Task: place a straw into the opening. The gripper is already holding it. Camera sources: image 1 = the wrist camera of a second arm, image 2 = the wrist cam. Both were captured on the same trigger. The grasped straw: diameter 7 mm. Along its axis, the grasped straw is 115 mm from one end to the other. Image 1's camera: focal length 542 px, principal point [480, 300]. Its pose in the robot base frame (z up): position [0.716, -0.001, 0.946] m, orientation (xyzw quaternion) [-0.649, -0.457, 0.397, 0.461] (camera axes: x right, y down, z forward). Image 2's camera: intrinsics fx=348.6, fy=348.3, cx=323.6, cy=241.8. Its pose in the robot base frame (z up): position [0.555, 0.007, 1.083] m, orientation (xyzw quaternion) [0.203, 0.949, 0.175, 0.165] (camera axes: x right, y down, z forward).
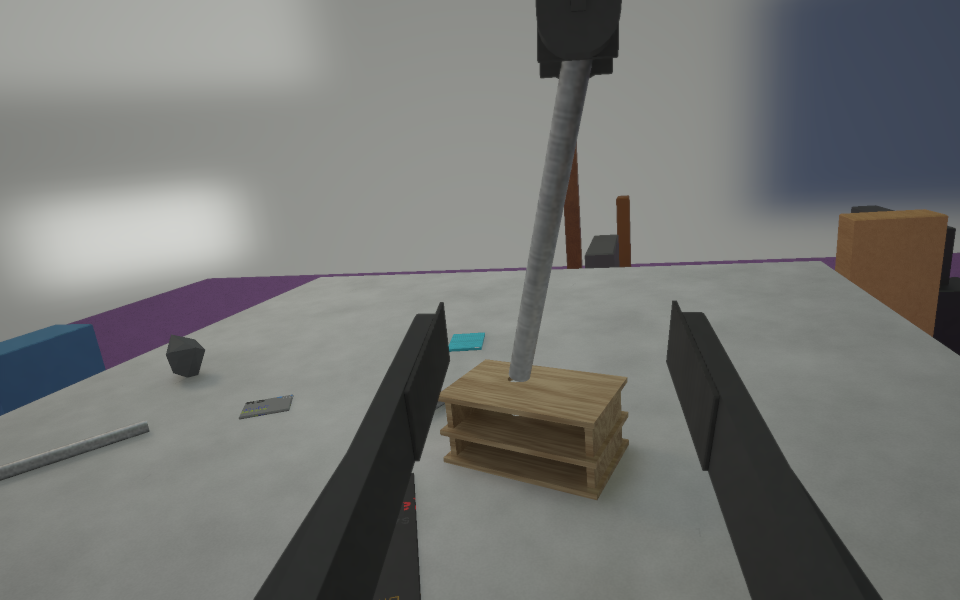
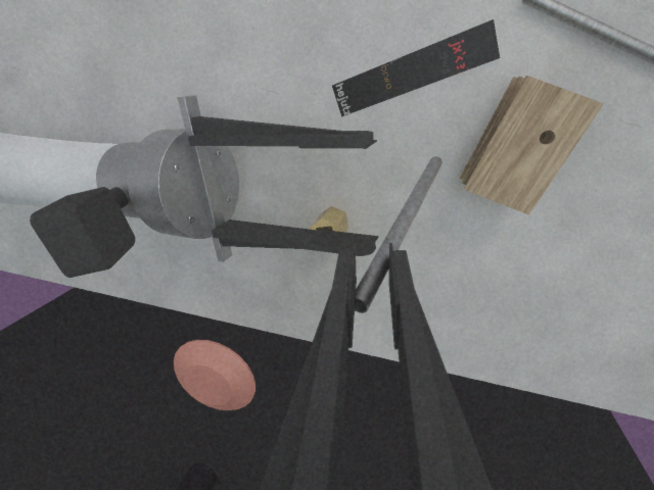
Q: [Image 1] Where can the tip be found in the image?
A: [519, 374]
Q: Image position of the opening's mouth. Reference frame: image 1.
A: [516, 378]
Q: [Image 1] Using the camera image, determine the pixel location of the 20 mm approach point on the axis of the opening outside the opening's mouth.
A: [513, 336]
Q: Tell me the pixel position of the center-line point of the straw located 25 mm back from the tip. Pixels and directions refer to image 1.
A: [531, 309]
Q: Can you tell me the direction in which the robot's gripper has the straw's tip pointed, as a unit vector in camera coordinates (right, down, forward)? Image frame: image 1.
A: [-0.11, 0.85, 0.51]
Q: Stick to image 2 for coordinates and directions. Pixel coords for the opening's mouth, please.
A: [547, 137]
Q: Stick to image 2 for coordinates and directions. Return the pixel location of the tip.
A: [435, 162]
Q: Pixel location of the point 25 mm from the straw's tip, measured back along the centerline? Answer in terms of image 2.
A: [424, 182]
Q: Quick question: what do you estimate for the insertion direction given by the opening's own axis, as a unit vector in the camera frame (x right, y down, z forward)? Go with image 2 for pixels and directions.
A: [0.24, -0.40, 0.88]
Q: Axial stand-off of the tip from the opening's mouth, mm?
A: 29 mm
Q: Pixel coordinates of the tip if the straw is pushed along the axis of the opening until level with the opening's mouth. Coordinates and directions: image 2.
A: [434, 153]
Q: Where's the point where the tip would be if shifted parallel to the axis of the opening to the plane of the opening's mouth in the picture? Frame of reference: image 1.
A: [525, 454]
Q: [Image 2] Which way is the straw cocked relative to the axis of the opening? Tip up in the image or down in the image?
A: up
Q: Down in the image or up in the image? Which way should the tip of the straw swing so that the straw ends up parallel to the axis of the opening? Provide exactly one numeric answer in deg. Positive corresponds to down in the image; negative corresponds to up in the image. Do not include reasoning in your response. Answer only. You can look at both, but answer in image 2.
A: 14
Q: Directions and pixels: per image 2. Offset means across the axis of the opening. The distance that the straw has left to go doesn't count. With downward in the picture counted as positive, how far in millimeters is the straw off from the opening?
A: +12 mm
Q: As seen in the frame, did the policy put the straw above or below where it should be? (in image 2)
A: Below
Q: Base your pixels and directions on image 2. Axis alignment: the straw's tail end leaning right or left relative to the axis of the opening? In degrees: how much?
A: 13° left
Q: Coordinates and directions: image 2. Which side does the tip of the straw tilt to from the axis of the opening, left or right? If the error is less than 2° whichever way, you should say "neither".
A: right
